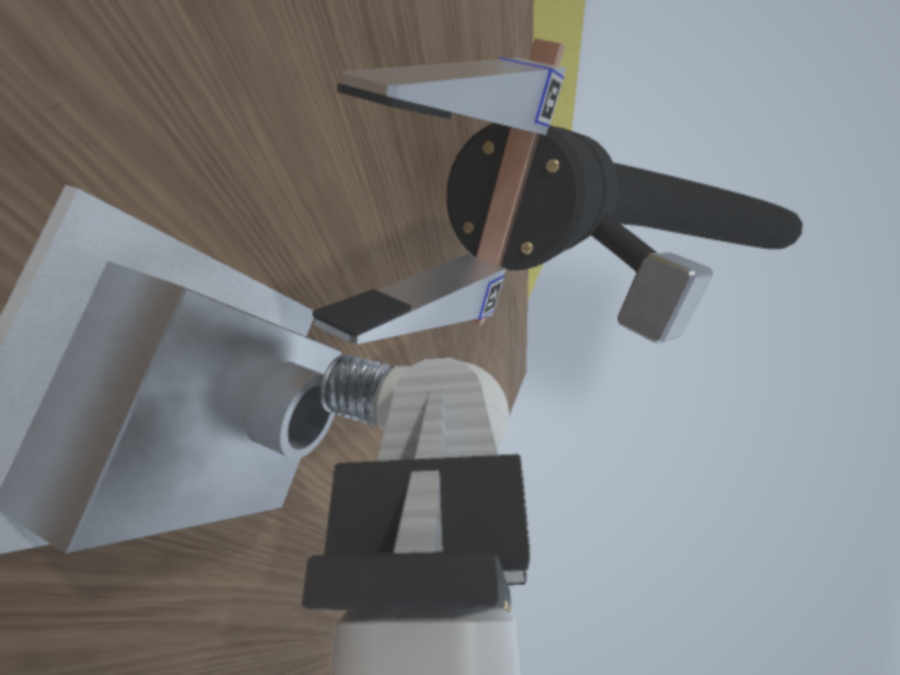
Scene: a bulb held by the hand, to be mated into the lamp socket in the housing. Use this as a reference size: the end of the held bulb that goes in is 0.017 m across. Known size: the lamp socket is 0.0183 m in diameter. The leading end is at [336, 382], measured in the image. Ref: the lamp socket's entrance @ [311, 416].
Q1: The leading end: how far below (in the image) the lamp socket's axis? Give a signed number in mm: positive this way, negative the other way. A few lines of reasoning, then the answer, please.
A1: Leading end at [336, 382], lamp socket at [311, 416]
Gap along the axis ≈ 0.7 mm
Pushed straight in, it lands at [334, 381]
Its miss has a component of 41.0 px up in the image
Scale that way ≈ 3.78 px/mm
Offset = 41.0 / 3.78 = 10.8 mm
Answer: -10.8
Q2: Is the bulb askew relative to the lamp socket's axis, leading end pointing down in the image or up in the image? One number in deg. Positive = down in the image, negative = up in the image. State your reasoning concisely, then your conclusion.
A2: Leading end at [336, 382]
30 mm back along its center line: [436, 410]
If it were straight, that would be at [433, 418]
The difference has a component of 9.0 px up in the image
At about 3.93 px/mm, that's 9.0 / 3.93 = 2.3 mm
Its tail end leans asin(2.3 / 30) = 4° that way, so its leading end points down in the image
Answer: 4
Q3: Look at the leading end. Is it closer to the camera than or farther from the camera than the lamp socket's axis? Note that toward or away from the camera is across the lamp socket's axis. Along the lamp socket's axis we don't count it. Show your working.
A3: Leading end at [336, 382], lamp socket at [311, 416]
Gap along the axis ≈ 0.7 mm
Pushed straight in, it lands at [334, 381]
Its miss has a component of 6.7 px farther from the camera
Scale that way ≈ 1.88 px/mm
Offset = 6.7 / 1.88 = 3.6 mm
Answer: farther
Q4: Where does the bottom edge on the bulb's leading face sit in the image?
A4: [326, 409]
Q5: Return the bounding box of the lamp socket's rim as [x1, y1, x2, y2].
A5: [287, 383, 332, 449]
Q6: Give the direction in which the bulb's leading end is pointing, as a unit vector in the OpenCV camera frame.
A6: [-0.93, -0.21, 0.29]
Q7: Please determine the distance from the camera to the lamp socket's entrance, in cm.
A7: 12.9 cm
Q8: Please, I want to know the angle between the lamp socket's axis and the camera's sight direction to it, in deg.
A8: 60°
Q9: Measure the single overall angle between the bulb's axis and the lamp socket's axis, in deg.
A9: 4°
